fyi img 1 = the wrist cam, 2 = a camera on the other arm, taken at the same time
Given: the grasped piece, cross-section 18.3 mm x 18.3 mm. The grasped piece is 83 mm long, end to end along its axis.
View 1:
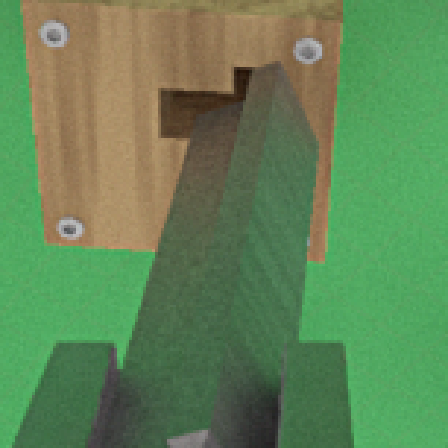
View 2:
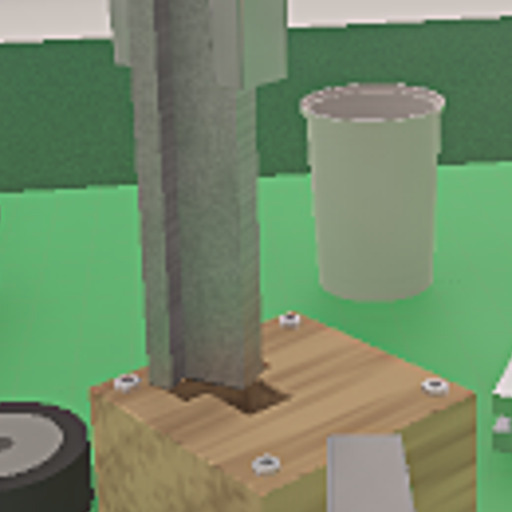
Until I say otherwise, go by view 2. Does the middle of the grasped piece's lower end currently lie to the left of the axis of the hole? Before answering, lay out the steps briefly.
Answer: Tip at [212, 377], hole at [237, 387]
Gap along the axis ≈ 0.3 mm
Pushed straight in, it lands at [212, 379]
Its miss has a component of 24.3 px left
Scale that way ≈ 5.14 px/mm
Offset = 24.3 / 5.14 = 4.7 mm
So: yes
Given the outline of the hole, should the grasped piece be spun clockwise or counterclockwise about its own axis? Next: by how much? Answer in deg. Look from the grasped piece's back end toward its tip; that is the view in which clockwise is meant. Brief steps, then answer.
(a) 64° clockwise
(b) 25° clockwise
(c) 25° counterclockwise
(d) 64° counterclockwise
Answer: Across its tip, its midline runs from [177, 370] to [248, 384]
Matched to the hole, that would run from [189, 363] to [237, 391]
So it's rolled about 25° counterclockwise
So: b
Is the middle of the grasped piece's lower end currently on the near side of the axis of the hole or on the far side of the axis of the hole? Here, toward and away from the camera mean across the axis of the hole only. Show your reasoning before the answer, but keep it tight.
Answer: View 2: tip at [212, 377], hole at [237, 387]
View 1: tip at [253, 115], hole at [218, 118]
Let g be the gap along the axis, d the offset away from view 2's camera, and s the offset to the right in view 2
s ≈ -4.7 mm
In view 2 it looks 2.2 mm out along the axis: 0.89 g + 0.45 d = 2.2
In view 1 it looks 5.9 mm across the axis (right is positive): 0.9 d - 0.43 s = 5.9
Solving: g = 0.3 mm, d = 4.3 mm
So: far side
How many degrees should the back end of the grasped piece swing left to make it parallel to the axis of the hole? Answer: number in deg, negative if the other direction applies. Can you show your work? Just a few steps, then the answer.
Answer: Tip at [212, 377]
50 mm back along its center line: [203, 134]
If it were straight, that would be at [199, 133]
The difference has a component of 3.9 px right
At about 5.39 px/mm, that's 3.9 / 5.39 = 0.7 mm
Its back end leans asin(0.7 / 50) = 1° that way, so its tip points left
So: 1
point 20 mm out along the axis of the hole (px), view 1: [203, 183]
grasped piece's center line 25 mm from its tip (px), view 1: [235, 199]
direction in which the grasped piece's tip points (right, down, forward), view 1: [0.04, -0.51, 0.86]
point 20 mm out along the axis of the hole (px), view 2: [232, 291]
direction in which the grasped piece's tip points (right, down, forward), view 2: [0.01, 0.96, 0.29]
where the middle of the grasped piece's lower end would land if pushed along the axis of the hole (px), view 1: [253, 114]
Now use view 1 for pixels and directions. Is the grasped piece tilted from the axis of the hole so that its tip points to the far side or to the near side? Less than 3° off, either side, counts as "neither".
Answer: neither
